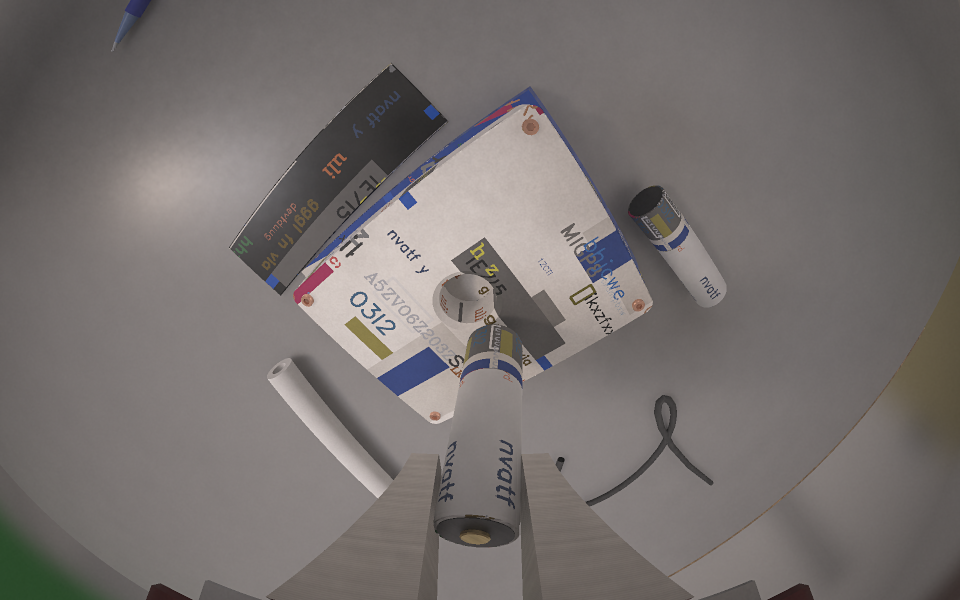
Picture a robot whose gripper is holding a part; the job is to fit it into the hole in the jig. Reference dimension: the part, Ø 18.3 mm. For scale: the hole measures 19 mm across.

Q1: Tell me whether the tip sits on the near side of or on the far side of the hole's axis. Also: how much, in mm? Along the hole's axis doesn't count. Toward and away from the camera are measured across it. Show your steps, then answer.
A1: Tip at x=494, y=346, hole at x=467, y=302
Gap along the axis ≈ 6.1 mm
Pushed straight in, it lands at x=494, y=335
Its miss has a component of 32.8 px to the far side
Scale that way ≈ 2.47 px/mm
Offset = 32.8 / 2.47 = 13.3 mm
Final answer: far side, 13.3 mm
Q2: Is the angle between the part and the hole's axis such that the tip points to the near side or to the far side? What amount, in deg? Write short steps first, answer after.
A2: Tip at x=494, y=346
50 mm back along its center line: x=481, y=476
If it were straight, that would be at x=501, y=476
The difference has a component of 0.2 px to the far side
At about 2.17 px/mm, that's 0.2 / 2.17 = 0.1 mm
Its back end leans asin(0.1 / 50) = 0° that way
Final answer: 0°
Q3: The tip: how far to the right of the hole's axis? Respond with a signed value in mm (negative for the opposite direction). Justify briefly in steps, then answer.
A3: Tip at x=494, y=346, hole at x=467, y=302
Gap along the axis ≈ 6.1 mm
Pushed straight in, it lands at x=494, y=335
Its miss has a component of 26.6 px right
Scale that way ≈ 2.98 px/mm
Offset = 26.6 / 2.98 = 8.9 mm
Final answer: 8.9
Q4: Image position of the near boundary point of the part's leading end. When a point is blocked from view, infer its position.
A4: x=495, y=323
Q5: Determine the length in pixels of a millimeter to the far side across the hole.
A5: 2.6
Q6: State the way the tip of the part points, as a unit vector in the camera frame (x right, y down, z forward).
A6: [0.09, -0.51, 0.85]
